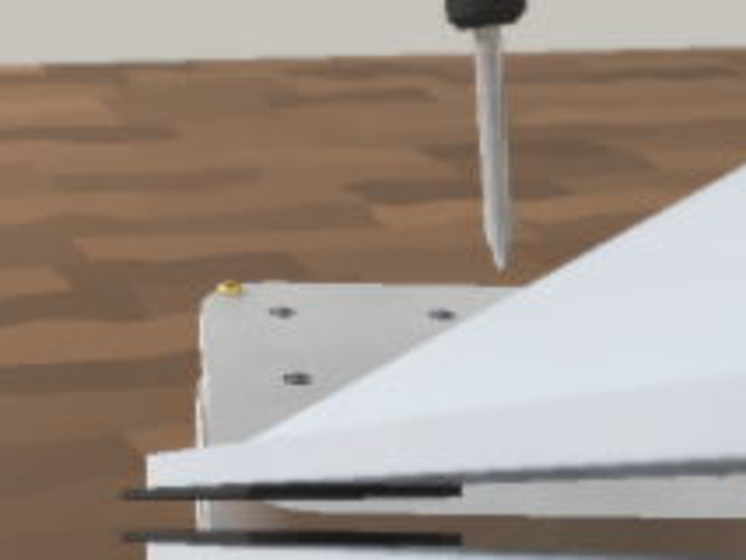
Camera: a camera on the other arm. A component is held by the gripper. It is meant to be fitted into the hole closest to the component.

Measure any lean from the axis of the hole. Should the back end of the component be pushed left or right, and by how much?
Right, 11°
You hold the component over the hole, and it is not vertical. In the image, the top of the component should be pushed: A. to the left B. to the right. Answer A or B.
B
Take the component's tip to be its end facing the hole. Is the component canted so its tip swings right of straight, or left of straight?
Right
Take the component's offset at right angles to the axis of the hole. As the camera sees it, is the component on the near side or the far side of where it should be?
the near side
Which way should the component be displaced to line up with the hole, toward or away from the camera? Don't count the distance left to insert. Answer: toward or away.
away
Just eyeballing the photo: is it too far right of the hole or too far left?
It's too far right.
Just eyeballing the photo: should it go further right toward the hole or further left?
It should go further left.
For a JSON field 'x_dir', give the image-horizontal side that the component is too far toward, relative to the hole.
right
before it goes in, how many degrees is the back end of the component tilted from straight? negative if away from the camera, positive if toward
-12°
